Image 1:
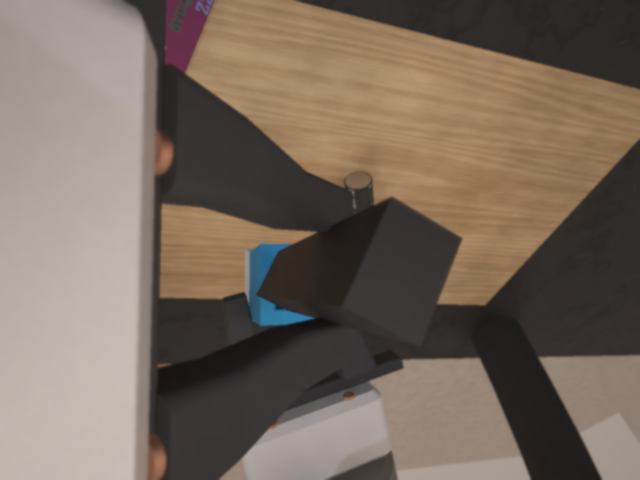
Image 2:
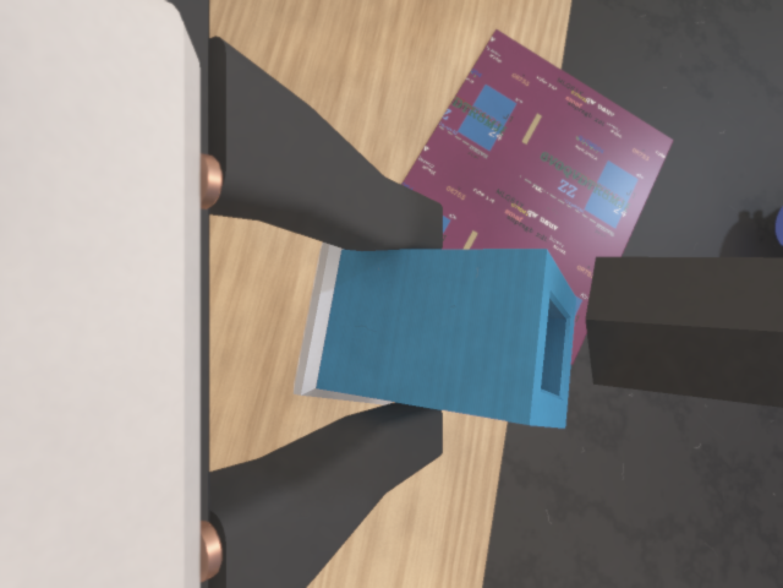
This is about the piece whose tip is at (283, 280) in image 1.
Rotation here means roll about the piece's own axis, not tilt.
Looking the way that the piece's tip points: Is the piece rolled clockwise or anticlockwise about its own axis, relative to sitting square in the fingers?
Clockwise

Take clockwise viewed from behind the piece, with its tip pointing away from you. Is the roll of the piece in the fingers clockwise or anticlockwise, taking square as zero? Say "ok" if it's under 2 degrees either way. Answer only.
Clockwise

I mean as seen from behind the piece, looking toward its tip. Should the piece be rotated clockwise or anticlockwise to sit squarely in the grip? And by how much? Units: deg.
Anticlockwise, 27.0 degrees

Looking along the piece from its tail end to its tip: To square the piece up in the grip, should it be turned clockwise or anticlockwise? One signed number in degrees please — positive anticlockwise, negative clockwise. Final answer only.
27.0
